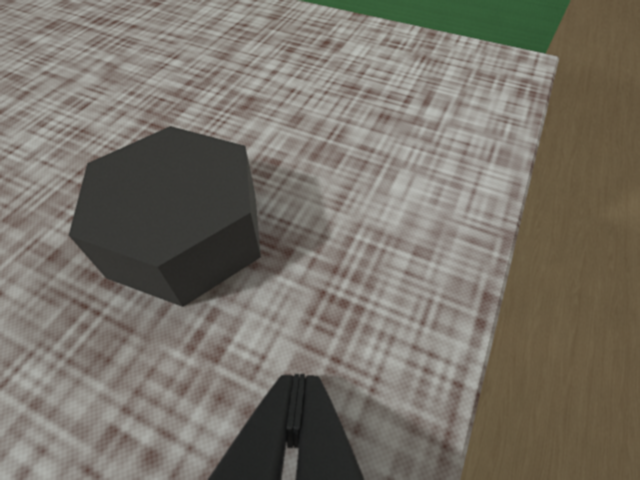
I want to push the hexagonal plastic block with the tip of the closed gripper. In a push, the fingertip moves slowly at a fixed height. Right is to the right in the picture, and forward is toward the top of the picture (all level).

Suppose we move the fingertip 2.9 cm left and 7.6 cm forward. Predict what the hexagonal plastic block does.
It slides, and turns counterclockwise by about 15° (seen from above).
